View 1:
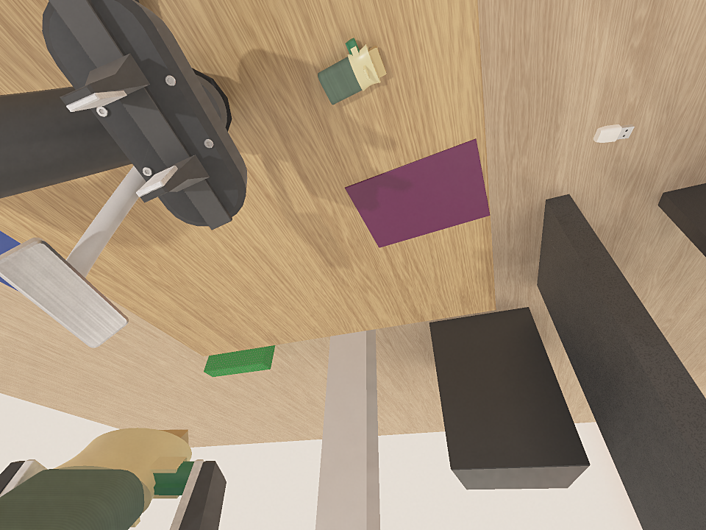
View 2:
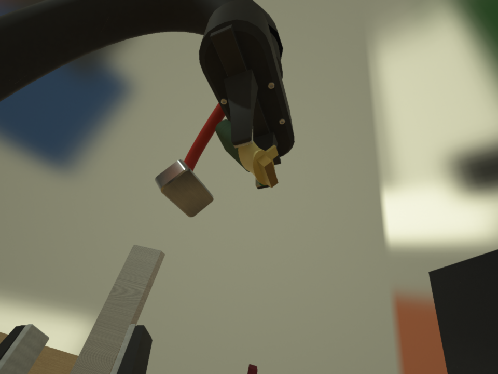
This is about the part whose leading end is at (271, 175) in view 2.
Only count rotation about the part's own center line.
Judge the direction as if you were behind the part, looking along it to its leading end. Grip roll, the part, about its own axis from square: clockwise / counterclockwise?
counterclockwise
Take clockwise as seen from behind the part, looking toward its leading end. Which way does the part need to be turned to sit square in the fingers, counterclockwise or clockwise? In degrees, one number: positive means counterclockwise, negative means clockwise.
-2.1
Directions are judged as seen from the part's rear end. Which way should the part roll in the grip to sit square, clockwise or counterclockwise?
clockwise
